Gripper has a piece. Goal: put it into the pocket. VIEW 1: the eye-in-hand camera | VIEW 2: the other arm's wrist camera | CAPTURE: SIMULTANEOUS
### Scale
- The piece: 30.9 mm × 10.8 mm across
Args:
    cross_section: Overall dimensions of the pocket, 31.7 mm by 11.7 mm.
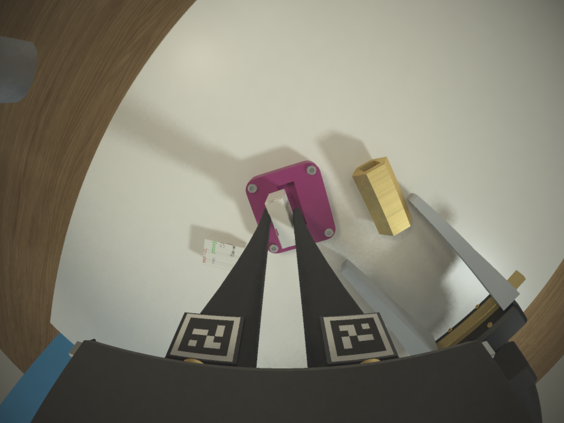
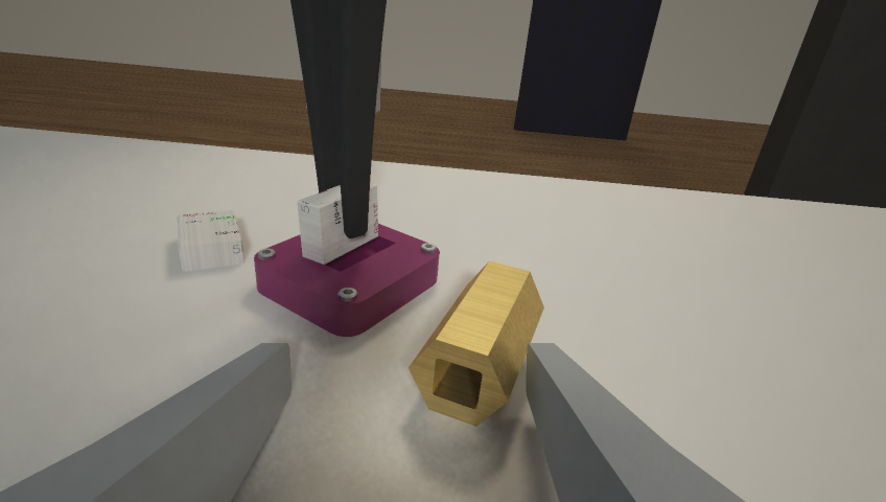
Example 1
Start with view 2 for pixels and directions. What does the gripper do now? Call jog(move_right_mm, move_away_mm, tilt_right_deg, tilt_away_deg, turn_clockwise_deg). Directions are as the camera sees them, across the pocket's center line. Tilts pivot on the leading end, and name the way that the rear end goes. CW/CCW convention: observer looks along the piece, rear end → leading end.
jog(6.2, -2.6, 3, -2, 2)
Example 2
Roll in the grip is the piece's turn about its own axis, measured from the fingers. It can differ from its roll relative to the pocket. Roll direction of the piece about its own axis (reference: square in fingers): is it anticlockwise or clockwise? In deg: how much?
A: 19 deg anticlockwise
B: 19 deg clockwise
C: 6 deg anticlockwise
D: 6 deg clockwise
A
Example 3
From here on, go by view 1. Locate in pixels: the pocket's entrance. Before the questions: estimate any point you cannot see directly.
(292, 205)
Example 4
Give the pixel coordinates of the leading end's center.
(284, 212)
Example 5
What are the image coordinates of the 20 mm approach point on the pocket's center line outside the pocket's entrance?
(293, 215)
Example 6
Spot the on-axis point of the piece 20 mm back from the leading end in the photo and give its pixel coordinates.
(282, 223)
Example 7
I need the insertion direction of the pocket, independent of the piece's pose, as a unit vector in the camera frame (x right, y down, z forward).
[0.01, -0.30, 0.95]
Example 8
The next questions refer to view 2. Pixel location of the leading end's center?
(342, 247)
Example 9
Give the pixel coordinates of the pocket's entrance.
(358, 251)
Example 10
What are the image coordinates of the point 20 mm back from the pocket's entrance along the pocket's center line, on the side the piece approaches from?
(359, 203)
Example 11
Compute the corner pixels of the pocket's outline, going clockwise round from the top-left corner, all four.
(317, 260), (374, 234), (396, 243), (340, 271)
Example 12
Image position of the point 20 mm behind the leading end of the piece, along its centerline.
(339, 198)
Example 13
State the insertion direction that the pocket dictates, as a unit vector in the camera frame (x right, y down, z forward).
[-0.09, 0.88, 0.46]
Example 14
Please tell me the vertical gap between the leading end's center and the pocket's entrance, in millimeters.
0.6 mm
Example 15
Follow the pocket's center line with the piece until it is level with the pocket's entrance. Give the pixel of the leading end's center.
(342, 248)
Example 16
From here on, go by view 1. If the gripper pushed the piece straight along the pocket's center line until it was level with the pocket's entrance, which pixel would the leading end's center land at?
(284, 211)
